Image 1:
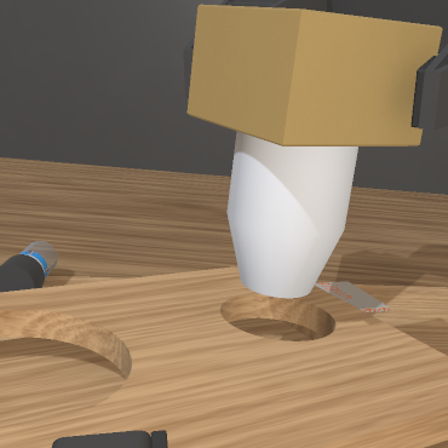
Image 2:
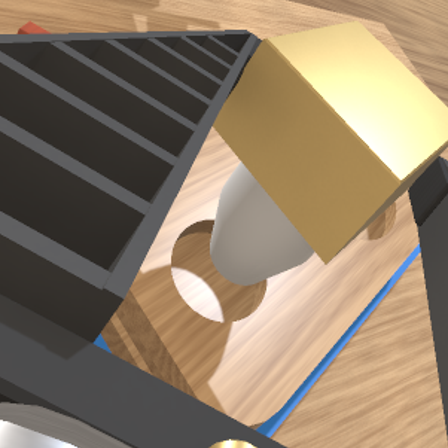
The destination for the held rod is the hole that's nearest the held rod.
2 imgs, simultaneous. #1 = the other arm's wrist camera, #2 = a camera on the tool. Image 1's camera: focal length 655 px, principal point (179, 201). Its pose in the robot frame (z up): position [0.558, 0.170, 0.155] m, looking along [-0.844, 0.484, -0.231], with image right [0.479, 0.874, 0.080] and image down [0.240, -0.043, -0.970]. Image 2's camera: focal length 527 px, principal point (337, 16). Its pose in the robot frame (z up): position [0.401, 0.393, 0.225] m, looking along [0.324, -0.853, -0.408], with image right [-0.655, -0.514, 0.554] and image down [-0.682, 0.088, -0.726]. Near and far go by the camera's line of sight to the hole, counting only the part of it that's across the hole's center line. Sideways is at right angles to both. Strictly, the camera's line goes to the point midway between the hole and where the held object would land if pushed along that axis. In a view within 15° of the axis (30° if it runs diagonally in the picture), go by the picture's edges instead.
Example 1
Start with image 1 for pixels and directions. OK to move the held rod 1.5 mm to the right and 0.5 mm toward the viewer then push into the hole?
Yes. It's already straight, so go ahead.
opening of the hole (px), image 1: (277, 315)
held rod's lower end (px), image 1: (275, 283)
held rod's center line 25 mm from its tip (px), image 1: (288, 196)
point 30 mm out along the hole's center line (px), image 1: (290, 211)
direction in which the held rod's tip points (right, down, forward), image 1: [-0.10, 0.96, 0.26]
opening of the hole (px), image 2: (221, 267)
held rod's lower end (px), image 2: (240, 253)
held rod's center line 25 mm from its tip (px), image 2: (281, 202)
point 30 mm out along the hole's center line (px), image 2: (270, 210)
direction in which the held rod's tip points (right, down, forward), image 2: [-0.53, 0.75, 0.40]
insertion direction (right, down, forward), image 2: [-0.55, 0.73, 0.41]
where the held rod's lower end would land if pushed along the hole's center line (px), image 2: (225, 269)
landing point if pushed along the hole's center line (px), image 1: (272, 314)

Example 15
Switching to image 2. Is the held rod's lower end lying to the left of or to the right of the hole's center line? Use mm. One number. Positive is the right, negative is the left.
1.5
